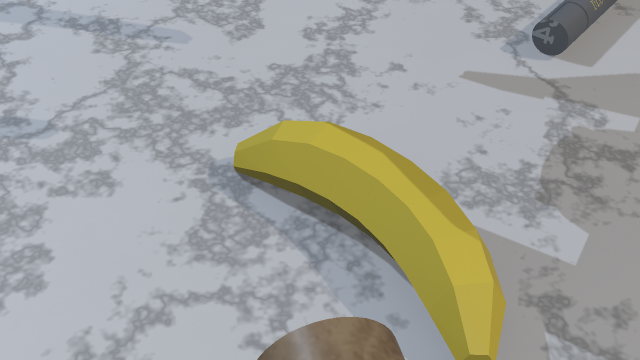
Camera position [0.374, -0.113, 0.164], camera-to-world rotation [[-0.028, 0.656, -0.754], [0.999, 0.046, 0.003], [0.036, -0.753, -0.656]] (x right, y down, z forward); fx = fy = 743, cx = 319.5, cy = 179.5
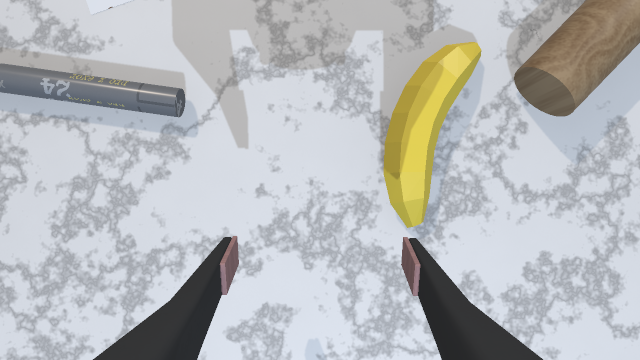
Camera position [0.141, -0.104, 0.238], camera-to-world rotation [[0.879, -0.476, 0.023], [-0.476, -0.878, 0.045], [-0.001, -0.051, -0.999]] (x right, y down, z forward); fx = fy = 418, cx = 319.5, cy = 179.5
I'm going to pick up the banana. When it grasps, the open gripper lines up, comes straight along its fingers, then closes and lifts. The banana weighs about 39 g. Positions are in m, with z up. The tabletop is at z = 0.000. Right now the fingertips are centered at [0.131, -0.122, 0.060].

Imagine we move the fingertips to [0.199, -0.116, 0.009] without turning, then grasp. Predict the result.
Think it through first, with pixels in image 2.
Open fingertips: [361, 169] and [487, 169]
Their height above the table: 0.009 m
Way in: clear.
The fingers overlap it by 0.015 m from their tips.
Width at the pads: 0.027 m
Once gripped, the pads press on it about 5° from head-on.
Weight: about 39 g
Center of mass: [423, 124]
The pads can hold that.
Answer: It's held firmly, and lifts cleanly.

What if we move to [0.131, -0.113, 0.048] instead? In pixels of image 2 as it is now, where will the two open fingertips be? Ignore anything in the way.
[234, 229] and [387, 230]

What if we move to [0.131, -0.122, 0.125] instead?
[190, 278] and [449, 279]
